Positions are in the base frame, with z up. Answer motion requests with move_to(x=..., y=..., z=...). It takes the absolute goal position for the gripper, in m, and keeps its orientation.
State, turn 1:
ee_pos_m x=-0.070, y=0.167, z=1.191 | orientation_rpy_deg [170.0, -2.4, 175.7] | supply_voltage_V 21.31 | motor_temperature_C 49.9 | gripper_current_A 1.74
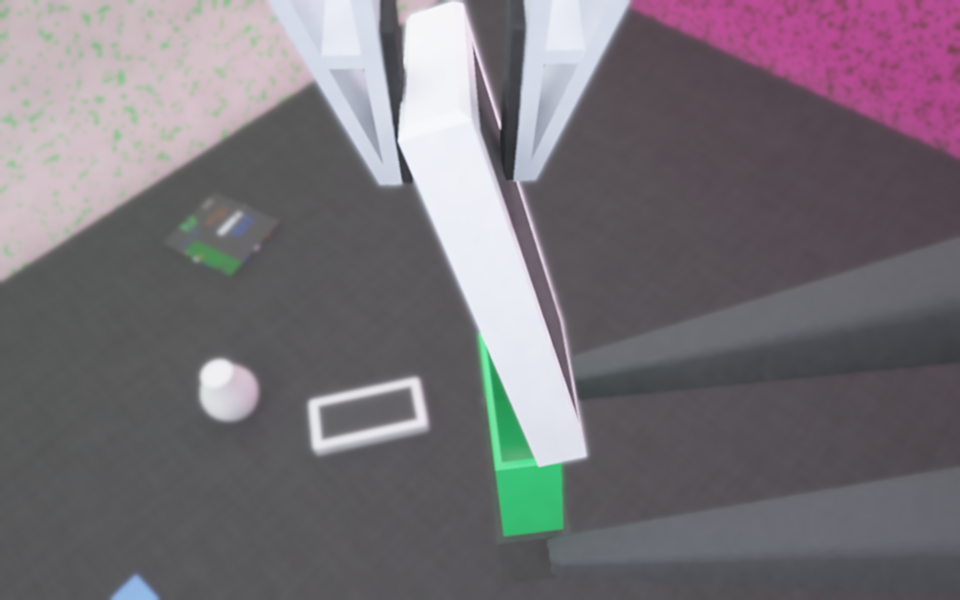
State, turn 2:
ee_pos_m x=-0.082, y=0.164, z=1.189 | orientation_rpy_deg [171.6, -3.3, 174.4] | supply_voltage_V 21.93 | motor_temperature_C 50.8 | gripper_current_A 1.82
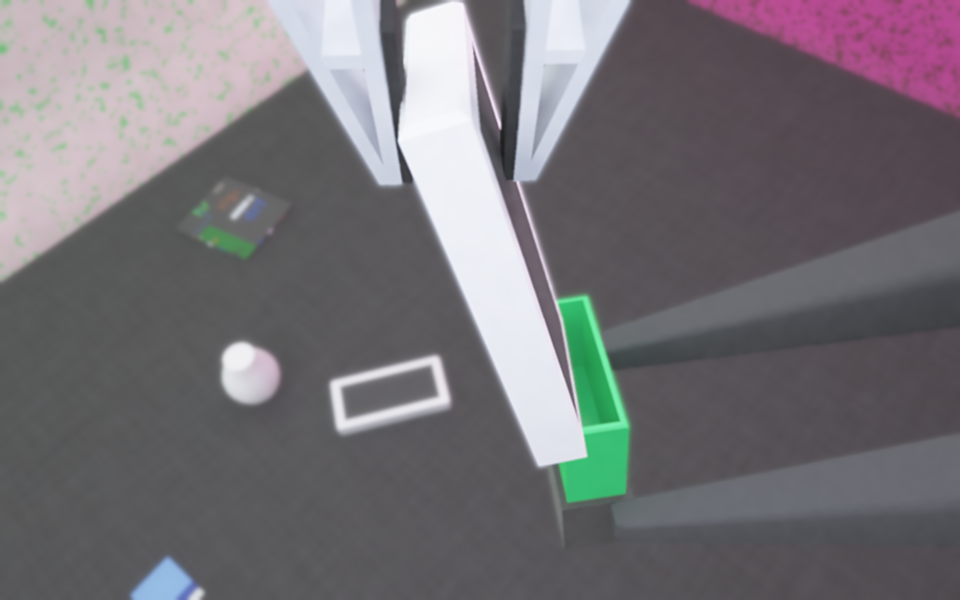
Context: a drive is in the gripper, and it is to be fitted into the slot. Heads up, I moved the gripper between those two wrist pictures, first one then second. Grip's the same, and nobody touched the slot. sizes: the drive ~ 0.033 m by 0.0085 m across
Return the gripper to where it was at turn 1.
move_to(x=-0.070, y=0.167, z=1.191)
